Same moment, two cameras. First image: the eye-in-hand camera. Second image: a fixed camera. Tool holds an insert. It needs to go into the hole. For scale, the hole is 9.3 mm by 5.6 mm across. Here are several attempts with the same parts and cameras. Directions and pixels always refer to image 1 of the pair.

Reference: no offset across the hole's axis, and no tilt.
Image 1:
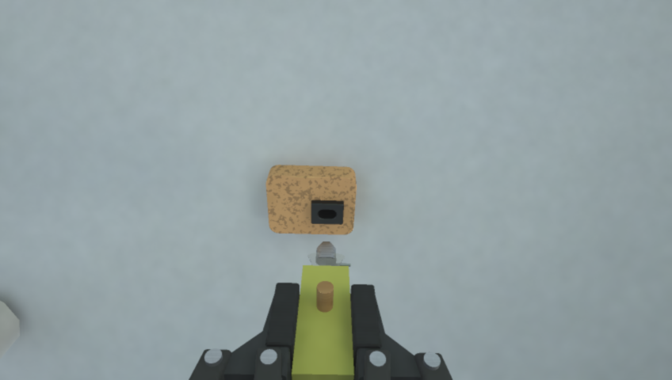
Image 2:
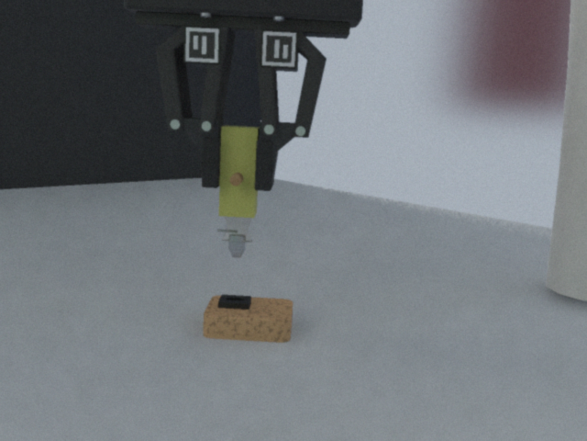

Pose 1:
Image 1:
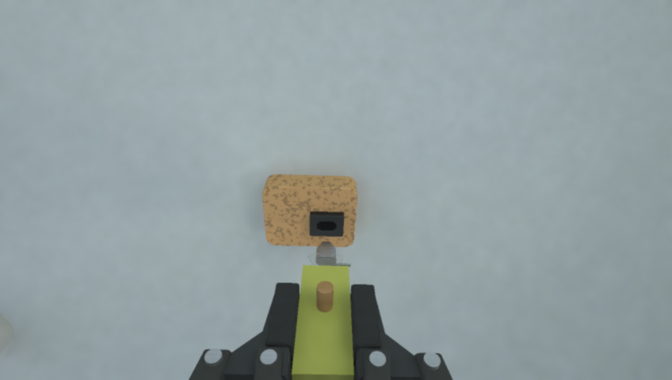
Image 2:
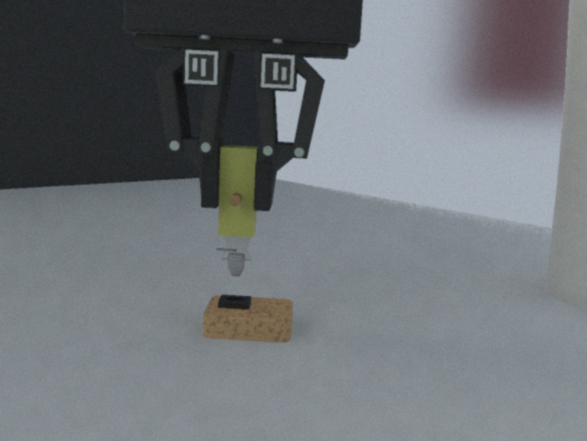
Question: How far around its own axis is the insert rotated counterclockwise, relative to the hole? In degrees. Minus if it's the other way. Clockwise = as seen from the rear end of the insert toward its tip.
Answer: 0
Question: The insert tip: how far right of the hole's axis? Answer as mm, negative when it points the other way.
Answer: 0.1
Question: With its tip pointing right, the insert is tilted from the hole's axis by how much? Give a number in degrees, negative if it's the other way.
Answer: 0
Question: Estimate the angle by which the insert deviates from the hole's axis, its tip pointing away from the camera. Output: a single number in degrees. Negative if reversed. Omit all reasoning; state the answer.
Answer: 0
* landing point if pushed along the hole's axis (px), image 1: (326, 226)
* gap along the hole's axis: 12.4 mm
